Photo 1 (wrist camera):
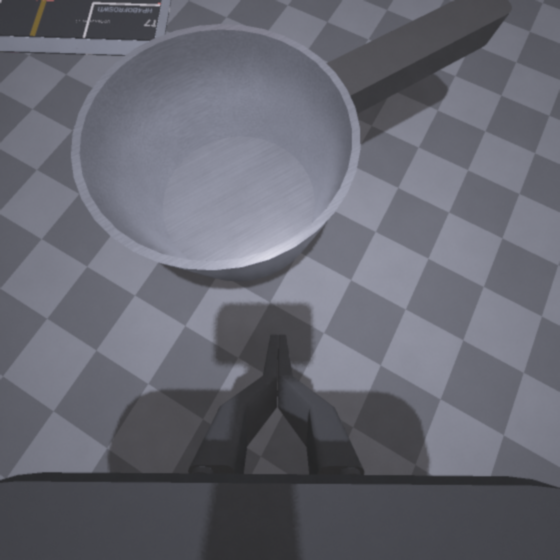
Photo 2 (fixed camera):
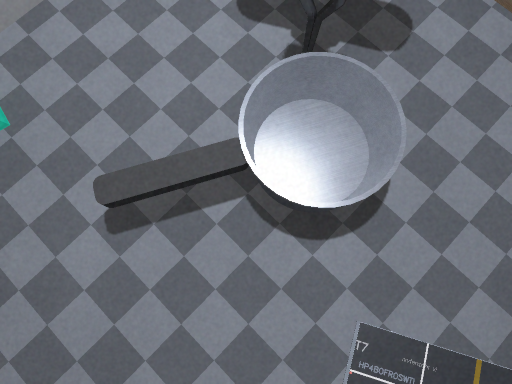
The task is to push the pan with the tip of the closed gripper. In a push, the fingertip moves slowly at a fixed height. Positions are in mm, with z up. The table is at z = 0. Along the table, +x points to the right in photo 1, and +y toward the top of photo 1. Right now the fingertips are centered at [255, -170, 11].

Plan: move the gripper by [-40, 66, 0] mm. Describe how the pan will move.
It slides, and turns clockwise by about 20° (seen from above).
